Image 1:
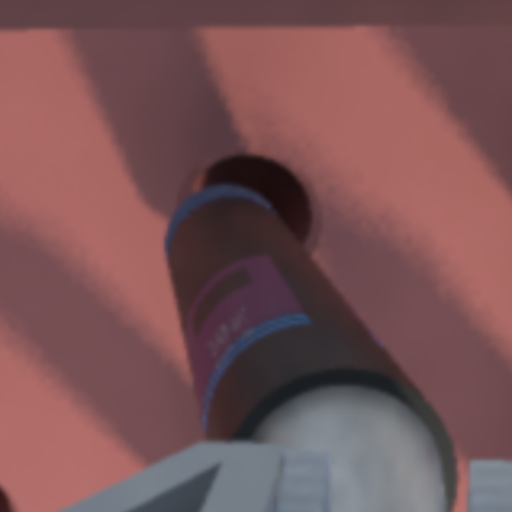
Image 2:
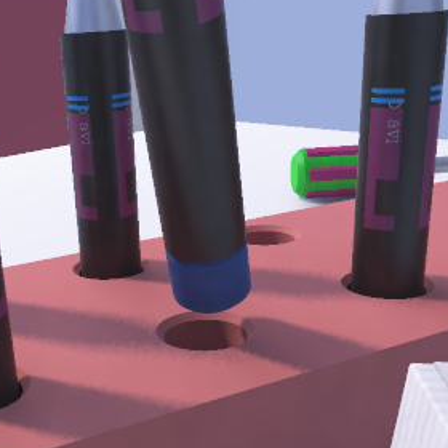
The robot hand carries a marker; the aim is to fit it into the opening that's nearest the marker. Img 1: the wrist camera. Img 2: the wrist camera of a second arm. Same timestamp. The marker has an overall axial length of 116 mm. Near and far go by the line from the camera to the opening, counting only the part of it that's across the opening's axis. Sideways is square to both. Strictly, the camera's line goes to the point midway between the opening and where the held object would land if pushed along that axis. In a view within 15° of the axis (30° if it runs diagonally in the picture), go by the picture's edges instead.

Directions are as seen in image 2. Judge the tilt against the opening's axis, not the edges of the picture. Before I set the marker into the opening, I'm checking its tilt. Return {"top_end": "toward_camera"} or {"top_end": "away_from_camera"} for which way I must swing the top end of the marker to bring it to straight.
{"top_end": "away_from_camera"}

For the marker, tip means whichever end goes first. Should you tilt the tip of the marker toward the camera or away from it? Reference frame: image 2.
toward

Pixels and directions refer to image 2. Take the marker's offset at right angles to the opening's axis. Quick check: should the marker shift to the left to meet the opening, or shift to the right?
It should shift to the left.

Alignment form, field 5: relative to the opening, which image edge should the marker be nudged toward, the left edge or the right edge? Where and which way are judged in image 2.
Left edge

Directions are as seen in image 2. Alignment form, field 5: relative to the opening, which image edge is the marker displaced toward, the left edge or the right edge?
Right edge

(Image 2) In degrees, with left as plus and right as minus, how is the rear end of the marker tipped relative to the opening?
+5°

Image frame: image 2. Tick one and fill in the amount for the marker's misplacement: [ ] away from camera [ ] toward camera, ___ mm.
Away from camera, 1.8 mm

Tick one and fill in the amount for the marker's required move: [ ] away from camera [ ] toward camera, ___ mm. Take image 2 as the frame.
Toward camera, 1.8 mm
